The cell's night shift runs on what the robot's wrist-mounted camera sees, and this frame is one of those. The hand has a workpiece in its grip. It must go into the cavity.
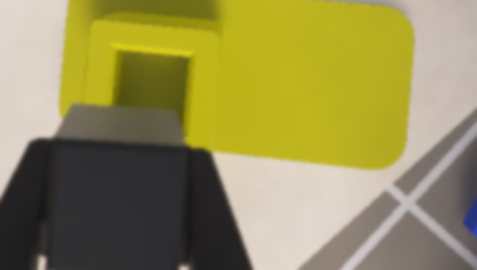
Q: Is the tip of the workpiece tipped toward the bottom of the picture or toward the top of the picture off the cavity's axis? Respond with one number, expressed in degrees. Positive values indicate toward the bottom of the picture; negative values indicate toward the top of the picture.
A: 0.9

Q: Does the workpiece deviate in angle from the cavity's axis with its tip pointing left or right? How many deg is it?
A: Left, 6.3 deg

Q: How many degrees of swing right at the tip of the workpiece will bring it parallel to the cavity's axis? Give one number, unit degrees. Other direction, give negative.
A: 6.3

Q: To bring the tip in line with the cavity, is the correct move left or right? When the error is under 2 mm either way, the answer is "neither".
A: Left

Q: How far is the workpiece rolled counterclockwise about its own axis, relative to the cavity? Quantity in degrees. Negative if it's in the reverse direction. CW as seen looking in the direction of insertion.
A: 1.7
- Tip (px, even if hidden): [120, 157]
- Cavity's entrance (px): [149, 90]
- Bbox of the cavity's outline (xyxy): [109, 49, 189, 131]
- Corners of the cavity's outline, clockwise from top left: [115, 49], [189, 56], [182, 131], [109, 123]
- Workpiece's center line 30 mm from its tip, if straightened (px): [90, 205]
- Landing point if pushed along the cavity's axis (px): [164, 89]
